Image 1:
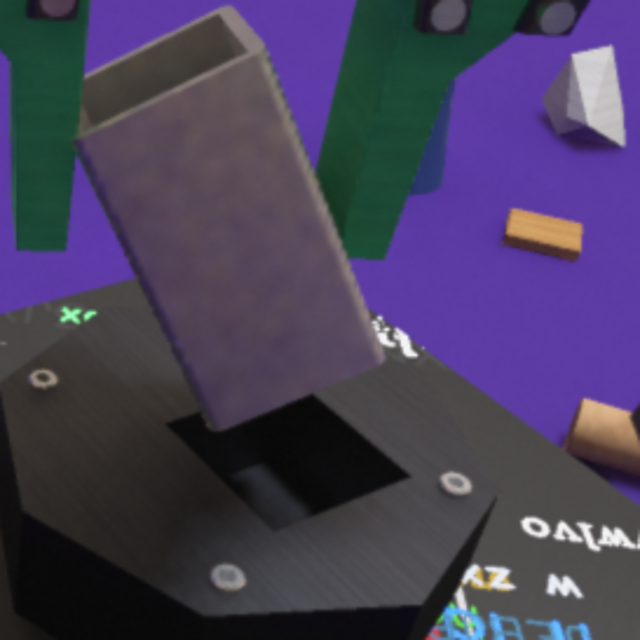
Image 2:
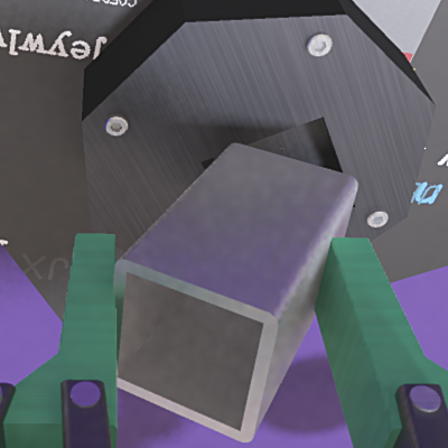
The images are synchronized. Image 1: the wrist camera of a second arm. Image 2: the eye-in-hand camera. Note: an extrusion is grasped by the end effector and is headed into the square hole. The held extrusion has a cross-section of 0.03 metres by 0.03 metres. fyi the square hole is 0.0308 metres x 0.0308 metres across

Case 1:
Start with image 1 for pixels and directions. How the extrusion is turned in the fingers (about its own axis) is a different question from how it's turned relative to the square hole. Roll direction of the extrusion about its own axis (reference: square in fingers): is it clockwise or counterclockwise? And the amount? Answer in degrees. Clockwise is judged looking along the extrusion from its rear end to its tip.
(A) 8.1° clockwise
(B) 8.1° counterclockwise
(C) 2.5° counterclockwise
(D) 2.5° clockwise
D
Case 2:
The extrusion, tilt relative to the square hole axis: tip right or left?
Right
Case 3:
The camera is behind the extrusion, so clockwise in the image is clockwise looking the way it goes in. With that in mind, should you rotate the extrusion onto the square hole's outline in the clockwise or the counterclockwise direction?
Rotate it in the counterclockwise direction.
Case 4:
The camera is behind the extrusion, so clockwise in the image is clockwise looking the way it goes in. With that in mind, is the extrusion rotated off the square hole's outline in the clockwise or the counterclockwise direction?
It's rotated off in the clockwise direction.
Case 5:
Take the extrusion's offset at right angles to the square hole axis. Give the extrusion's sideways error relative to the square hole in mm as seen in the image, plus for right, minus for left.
-5.1 mm
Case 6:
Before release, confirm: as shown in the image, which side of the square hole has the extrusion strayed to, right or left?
Left
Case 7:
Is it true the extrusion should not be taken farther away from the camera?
Yes
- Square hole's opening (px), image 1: (285, 449)
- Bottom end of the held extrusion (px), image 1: (278, 355)
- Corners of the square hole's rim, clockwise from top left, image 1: (164, 423), (295, 379), (412, 476), (274, 532)
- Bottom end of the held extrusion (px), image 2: (280, 216)
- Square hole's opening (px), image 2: (280, 185)
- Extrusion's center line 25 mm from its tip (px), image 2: (242, 269)
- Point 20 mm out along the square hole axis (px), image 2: (294, 238)
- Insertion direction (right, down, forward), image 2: [0.00, -0.64, 0.77]
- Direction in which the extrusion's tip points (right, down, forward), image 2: [0.48, -0.43, 0.76]
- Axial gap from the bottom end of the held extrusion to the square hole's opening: 17.3 mm
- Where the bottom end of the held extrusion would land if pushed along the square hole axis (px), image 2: (268, 170)
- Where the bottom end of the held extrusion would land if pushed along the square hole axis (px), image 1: (259, 432)
